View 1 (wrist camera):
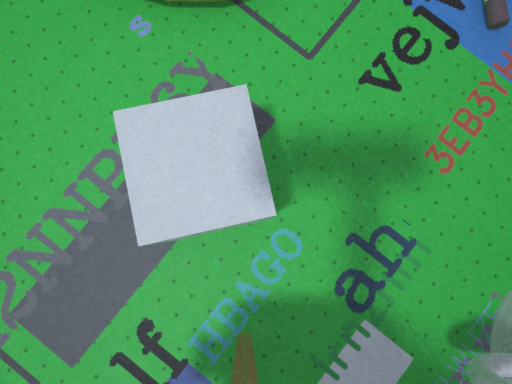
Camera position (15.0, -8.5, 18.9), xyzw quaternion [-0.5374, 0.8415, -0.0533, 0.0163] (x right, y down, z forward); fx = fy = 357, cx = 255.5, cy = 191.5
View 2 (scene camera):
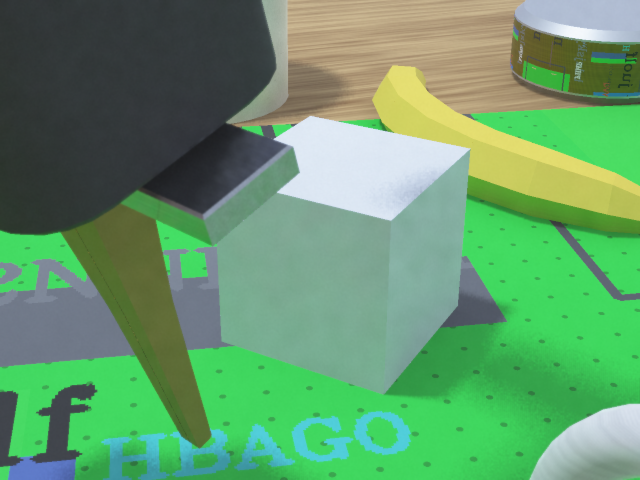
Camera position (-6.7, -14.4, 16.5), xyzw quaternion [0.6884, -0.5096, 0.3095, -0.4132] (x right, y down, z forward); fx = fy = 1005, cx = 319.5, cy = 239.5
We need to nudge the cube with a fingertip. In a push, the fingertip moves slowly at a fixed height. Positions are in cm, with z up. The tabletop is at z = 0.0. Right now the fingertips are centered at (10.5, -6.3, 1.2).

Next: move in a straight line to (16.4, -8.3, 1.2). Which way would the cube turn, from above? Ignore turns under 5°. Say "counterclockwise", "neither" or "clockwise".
counterclockwise

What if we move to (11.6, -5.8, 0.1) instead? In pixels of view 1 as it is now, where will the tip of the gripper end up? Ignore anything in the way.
(225, 315)

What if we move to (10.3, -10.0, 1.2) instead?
(314, 305)

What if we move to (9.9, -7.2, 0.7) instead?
(266, 336)

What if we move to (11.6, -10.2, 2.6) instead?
(312, 284)

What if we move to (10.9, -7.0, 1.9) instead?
(255, 326)
